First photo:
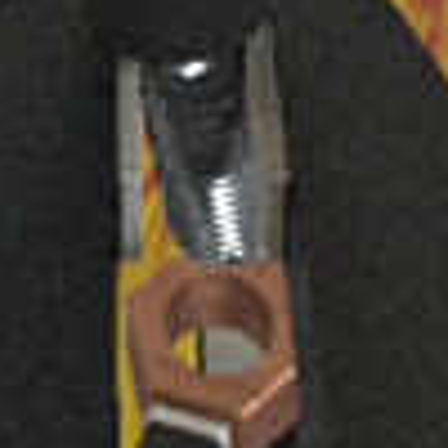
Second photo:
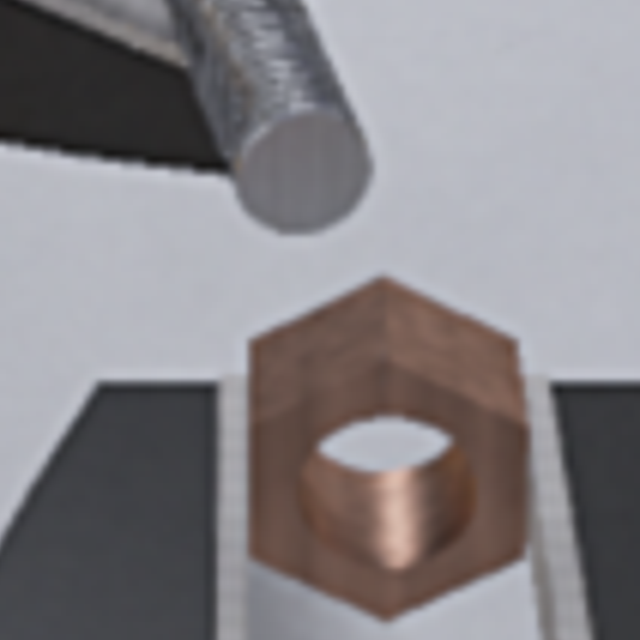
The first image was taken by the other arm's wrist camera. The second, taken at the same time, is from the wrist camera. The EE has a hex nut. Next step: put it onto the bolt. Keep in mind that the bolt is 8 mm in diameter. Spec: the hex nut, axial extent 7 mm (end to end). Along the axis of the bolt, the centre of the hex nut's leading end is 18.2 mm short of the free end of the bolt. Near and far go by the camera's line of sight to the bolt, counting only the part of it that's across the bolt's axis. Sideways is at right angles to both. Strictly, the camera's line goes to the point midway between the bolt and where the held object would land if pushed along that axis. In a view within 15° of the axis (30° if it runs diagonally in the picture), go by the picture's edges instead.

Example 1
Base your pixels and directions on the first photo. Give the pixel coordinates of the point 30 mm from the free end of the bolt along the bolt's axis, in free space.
(257, 397)

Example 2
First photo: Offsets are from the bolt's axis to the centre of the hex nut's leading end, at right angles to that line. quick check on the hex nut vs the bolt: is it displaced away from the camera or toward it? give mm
away from the camera, 0.9 mm

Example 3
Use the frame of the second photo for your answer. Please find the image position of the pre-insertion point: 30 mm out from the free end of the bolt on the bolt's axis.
(444, 513)

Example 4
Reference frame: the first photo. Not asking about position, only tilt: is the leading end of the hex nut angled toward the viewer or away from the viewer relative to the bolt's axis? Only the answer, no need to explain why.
Away

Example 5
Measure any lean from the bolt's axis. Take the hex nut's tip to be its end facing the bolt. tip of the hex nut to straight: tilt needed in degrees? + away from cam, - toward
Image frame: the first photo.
-8°

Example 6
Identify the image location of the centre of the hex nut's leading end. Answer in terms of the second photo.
(382, 400)

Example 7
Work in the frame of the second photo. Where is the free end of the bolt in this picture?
(304, 175)

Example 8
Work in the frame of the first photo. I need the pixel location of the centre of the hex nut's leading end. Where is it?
(218, 323)

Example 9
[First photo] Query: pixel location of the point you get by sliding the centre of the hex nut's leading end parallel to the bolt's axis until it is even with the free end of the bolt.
(195, 207)

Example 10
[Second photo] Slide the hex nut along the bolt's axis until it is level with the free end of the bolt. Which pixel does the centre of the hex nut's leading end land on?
(305, 208)

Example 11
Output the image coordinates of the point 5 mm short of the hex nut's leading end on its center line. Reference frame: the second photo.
(386, 468)

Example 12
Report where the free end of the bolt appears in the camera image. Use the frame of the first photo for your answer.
(223, 214)
